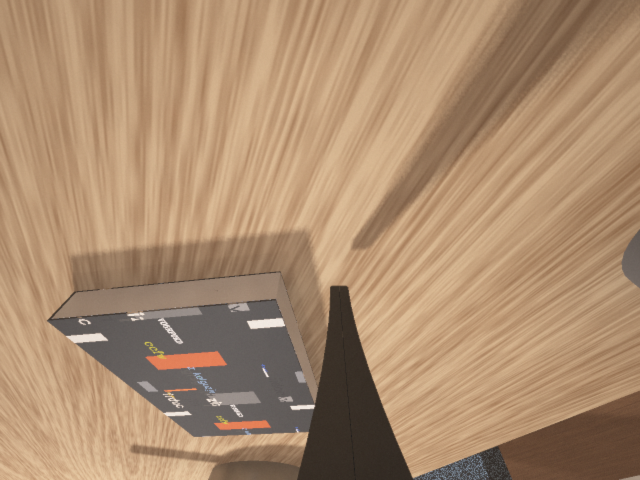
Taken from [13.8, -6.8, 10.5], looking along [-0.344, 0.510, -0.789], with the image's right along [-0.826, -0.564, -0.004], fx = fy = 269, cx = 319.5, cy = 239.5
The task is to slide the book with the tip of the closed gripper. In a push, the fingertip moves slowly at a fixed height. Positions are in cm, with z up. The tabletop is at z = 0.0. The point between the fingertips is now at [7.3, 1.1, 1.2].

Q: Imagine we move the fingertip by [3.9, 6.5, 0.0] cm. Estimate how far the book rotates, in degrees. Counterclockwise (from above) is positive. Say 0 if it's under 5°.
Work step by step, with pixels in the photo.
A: The push goes from [338, 287] to [216, 324].
In the photo, it goes mostly left.
The center of mass is at [225, 376].
The push's line passes above the center of mass.
Pushing left, above the center of mass, turns it counterclockwise.
Answer: 19

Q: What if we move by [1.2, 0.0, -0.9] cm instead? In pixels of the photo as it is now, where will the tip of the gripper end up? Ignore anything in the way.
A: [318, 265]
